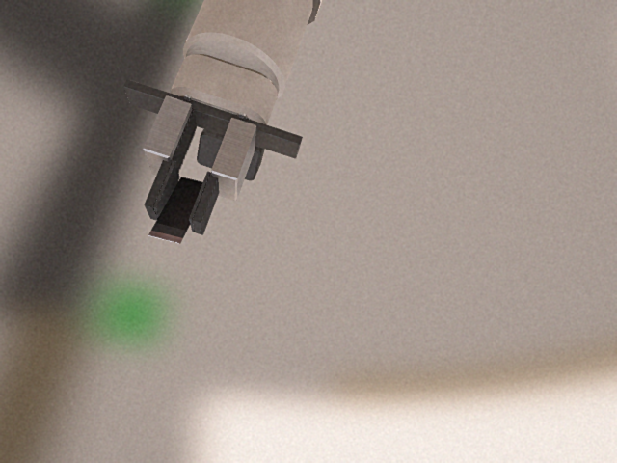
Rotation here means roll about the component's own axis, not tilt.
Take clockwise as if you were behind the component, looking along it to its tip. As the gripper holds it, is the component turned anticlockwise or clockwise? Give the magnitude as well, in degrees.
5° clockwise
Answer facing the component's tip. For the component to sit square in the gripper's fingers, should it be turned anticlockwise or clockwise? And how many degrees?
5° clockwise
